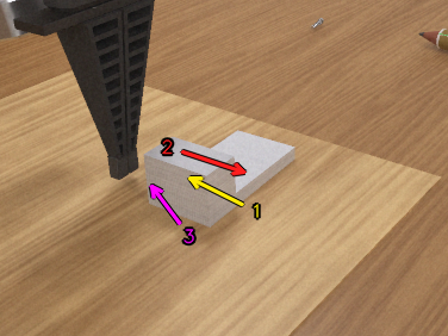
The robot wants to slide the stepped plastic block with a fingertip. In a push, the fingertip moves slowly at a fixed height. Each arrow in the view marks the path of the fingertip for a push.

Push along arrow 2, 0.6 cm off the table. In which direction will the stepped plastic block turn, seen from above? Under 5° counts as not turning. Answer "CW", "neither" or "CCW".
CW

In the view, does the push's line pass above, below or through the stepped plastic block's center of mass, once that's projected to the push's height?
Above it

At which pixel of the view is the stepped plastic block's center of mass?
(210, 173)

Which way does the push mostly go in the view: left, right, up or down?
right

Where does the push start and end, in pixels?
From (182, 151) to (243, 172)
